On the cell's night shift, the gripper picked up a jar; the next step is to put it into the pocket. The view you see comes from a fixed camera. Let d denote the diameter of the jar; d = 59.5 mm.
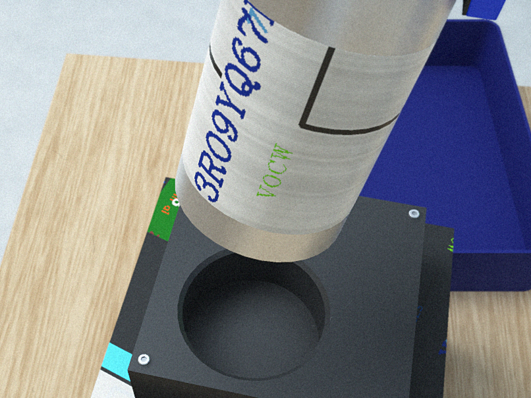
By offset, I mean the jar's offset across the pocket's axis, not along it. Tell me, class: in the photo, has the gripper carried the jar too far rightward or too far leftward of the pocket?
It has carried it too far leftward.

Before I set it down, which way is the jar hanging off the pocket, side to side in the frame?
Left

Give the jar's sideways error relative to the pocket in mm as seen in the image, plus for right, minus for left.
-0.7 mm

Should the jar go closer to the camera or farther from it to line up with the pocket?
Closer

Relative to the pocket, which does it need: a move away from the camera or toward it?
toward

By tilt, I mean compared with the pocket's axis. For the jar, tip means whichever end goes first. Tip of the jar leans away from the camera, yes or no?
No

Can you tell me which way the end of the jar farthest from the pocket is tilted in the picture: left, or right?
Right

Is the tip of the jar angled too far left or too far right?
Too far left

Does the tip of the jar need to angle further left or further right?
Further right
